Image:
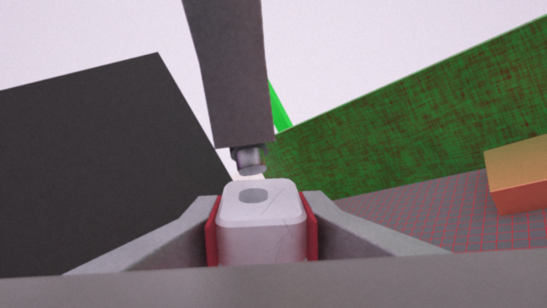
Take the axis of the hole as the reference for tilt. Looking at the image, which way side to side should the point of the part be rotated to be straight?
Left
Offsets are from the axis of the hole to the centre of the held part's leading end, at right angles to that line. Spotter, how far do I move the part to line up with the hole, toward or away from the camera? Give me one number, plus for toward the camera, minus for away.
-6.0 mm
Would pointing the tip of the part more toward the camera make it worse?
Yes
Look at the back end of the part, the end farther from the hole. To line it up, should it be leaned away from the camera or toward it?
Toward it
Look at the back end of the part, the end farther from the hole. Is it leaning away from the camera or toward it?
Away
